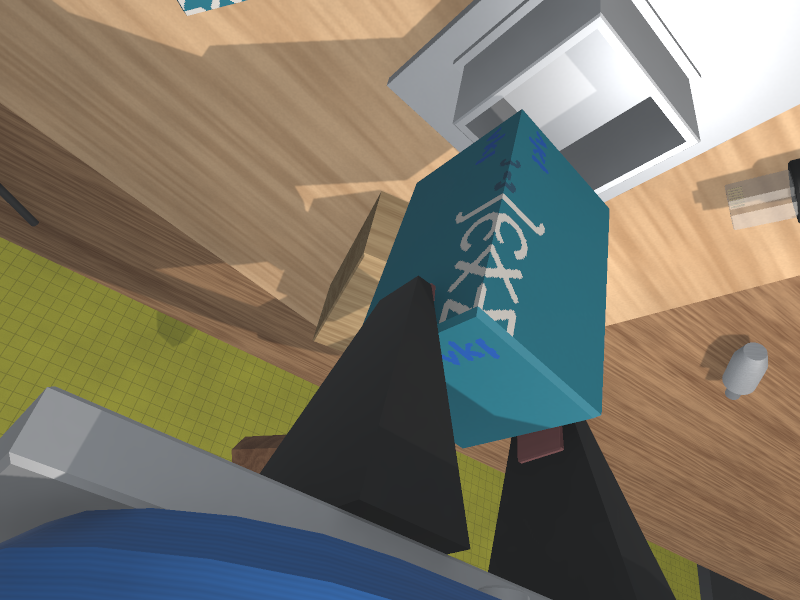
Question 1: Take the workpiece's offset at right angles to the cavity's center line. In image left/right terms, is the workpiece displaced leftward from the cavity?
Yes

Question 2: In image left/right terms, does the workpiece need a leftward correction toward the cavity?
No

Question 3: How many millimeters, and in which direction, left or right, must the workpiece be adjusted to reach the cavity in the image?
12.6 mm, right

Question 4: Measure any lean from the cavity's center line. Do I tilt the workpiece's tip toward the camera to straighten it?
Yes.

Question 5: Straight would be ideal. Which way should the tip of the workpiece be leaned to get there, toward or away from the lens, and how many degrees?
Toward the lens, 5°

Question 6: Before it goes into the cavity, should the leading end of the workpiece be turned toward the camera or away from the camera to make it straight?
toward

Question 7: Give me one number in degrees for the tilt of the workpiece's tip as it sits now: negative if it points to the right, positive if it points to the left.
-4°

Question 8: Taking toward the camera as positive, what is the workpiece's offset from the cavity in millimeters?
-11.8 mm

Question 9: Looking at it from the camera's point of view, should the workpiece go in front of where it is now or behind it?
front
